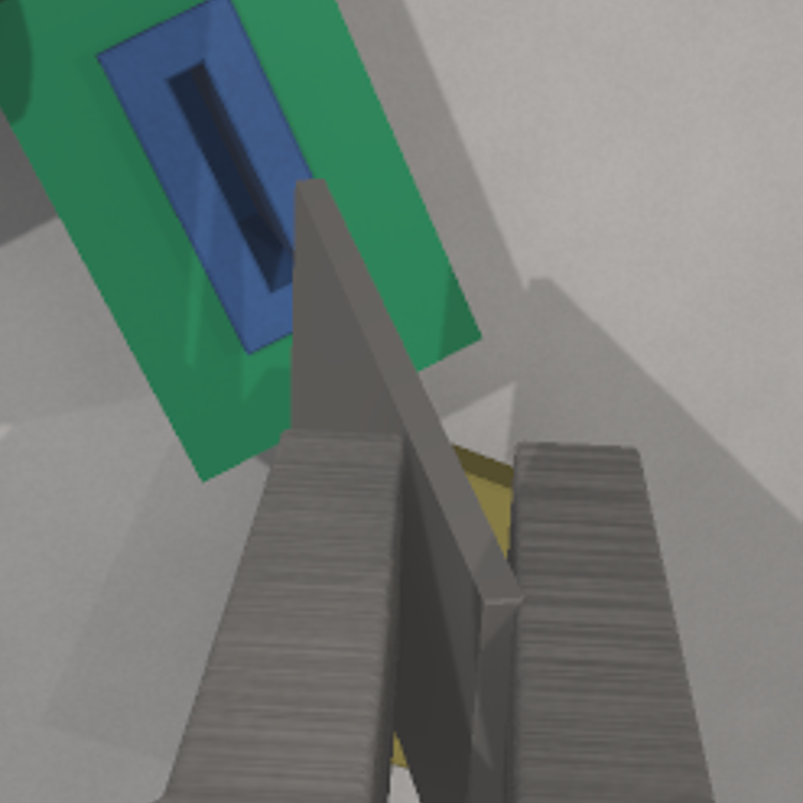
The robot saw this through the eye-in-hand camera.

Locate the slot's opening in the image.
[239, 182]

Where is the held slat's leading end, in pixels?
[306, 305]

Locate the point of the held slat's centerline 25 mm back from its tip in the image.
[366, 456]

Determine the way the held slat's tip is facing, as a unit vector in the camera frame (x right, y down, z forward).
[-0.23, -0.50, 0.84]

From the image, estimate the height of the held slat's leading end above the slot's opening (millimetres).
34

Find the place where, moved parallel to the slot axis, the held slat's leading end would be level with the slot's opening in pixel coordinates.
[228, 198]

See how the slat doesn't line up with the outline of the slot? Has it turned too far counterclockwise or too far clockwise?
clockwise

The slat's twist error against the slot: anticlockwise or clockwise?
The twist error is clockwise.

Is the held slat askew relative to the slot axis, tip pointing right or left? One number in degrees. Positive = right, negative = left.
3.0

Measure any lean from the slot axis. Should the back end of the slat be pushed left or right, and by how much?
Right, 3.0°

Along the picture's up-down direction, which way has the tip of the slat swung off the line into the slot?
Upward

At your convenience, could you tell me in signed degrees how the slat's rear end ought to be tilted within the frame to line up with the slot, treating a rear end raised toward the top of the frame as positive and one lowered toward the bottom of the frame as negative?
+7.2°

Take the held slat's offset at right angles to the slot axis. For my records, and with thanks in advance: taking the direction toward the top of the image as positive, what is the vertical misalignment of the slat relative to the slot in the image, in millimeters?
-2 mm

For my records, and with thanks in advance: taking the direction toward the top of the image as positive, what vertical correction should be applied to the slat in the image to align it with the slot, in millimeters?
+2 mm
